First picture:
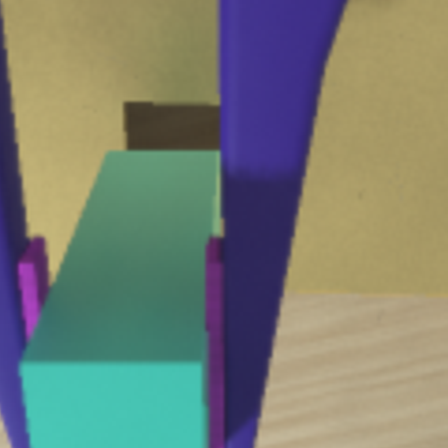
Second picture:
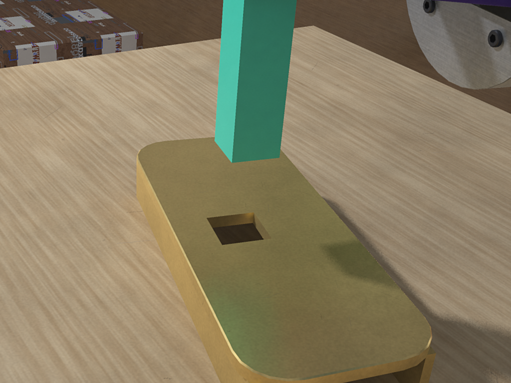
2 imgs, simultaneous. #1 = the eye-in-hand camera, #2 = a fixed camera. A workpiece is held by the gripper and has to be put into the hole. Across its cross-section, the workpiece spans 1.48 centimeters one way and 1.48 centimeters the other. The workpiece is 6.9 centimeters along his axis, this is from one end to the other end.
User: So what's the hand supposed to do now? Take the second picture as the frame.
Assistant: It's lined up and straight, so slide it straight in.
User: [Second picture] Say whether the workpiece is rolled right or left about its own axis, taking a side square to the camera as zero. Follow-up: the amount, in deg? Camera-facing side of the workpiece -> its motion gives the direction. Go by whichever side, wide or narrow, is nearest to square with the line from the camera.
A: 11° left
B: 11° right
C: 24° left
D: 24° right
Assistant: D
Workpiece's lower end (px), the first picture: (165, 209)
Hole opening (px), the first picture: (176, 159)
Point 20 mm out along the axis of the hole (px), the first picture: (169, 196)
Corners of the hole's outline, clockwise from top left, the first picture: (123, 101), (229, 105), (227, 214), (127, 211)
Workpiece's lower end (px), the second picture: (246, 149)
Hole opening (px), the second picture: (238, 228)
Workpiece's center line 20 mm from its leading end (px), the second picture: (252, 85)
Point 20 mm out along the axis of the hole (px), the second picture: (243, 171)
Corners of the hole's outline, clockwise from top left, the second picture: (206, 217), (253, 212), (271, 238), (222, 245)
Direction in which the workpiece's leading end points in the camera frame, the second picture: [-0.08, 0.87, 0.48]
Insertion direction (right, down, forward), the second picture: [-0.08, 0.87, 0.48]
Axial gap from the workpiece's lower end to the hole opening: 27.4 mm
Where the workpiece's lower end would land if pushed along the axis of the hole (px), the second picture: (239, 227)
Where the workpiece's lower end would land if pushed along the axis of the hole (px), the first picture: (176, 156)
